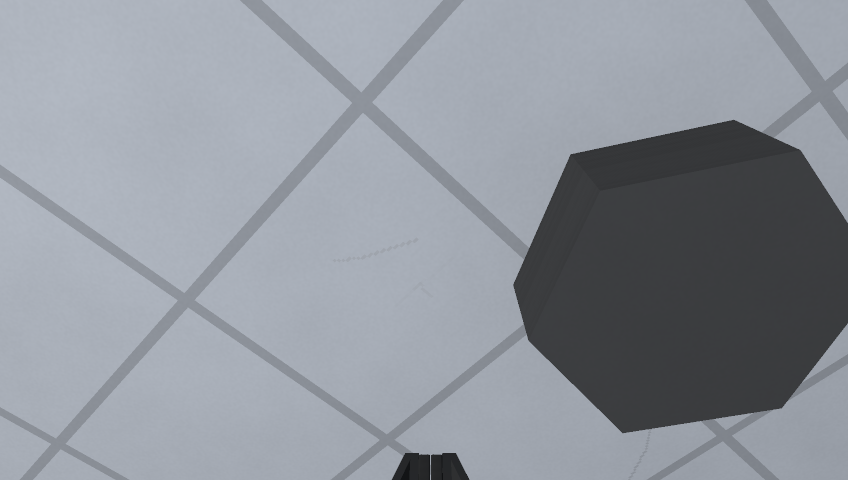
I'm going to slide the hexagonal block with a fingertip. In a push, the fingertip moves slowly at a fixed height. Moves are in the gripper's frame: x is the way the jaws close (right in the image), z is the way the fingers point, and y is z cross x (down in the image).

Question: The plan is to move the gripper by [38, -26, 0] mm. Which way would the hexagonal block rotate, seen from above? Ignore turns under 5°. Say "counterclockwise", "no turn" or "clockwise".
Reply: counterclockwise
